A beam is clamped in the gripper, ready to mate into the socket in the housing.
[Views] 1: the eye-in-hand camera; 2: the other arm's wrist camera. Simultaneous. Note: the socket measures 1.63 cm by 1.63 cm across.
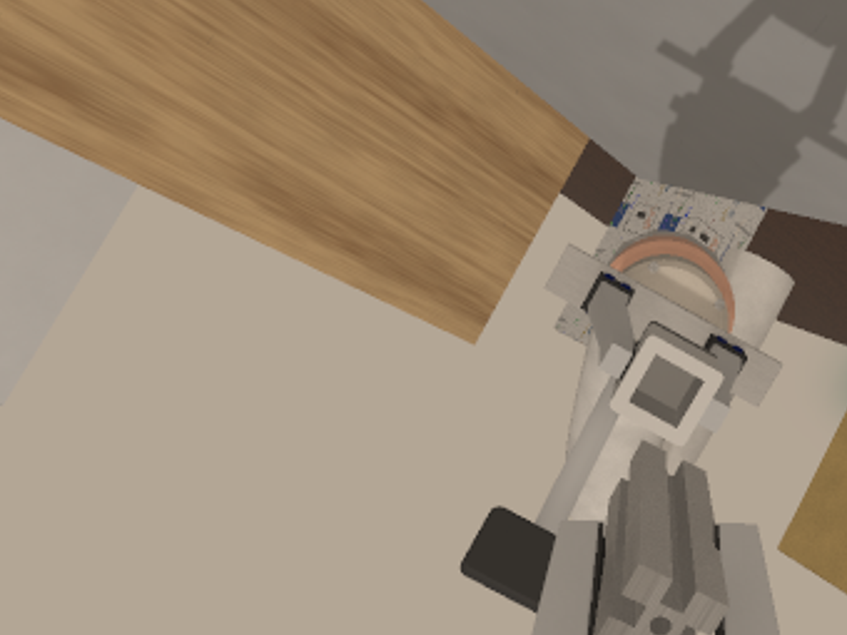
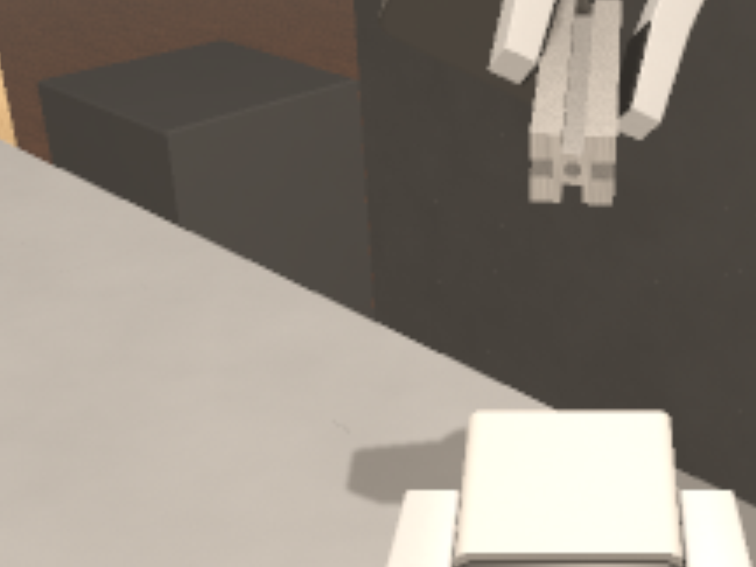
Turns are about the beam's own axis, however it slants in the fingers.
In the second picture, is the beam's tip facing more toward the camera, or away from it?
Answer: toward

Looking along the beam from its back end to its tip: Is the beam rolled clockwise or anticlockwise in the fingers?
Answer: clockwise
